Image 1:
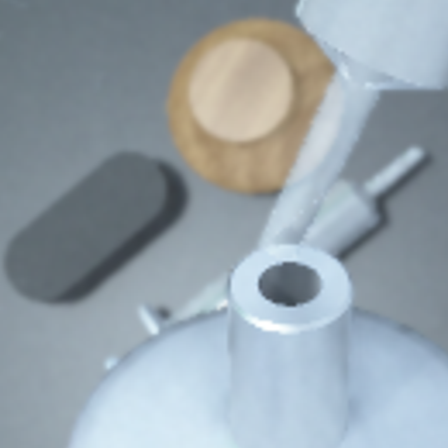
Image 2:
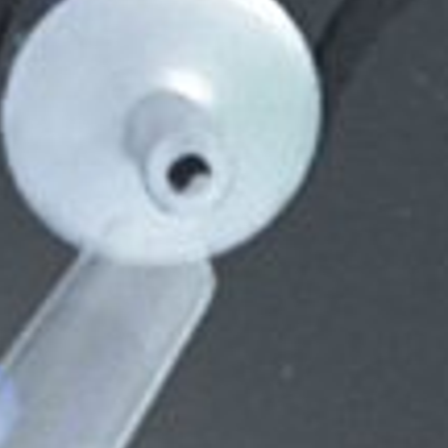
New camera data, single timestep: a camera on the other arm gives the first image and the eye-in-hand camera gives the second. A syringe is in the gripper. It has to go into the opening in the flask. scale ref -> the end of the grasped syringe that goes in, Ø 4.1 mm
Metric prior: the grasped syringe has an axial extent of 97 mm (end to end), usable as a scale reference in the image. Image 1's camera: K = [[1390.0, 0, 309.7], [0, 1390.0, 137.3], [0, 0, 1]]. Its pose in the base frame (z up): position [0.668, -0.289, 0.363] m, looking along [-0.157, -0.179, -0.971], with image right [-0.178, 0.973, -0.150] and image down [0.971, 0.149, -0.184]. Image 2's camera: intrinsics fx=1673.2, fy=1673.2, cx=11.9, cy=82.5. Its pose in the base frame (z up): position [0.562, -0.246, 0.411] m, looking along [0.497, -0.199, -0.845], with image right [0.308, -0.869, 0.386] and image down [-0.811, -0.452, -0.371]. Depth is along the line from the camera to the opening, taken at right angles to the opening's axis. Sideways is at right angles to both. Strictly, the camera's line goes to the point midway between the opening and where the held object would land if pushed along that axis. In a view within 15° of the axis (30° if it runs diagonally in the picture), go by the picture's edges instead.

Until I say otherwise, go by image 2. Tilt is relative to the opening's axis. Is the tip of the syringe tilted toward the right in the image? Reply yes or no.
yes
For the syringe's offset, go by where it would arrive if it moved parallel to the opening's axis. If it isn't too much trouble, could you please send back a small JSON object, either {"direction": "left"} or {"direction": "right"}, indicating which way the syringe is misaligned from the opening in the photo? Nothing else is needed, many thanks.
{"direction": "right"}
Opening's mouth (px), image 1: (290, 283)
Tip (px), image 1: (277, 249)
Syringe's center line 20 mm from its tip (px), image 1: (375, 46)
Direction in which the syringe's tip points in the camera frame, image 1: [-0.41, 0.86, 0.31]
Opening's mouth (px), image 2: (189, 175)
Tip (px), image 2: (204, 187)
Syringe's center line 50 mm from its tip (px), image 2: (48, 425)
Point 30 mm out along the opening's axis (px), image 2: (237, 273)
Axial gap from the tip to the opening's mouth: 4.3 mm
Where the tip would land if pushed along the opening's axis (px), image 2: (198, 175)
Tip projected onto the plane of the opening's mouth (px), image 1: (277, 286)
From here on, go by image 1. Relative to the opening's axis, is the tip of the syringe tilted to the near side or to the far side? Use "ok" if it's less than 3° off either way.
Near side
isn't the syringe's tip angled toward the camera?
yes
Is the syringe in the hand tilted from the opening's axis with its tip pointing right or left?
Left
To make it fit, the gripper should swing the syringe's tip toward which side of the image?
Right
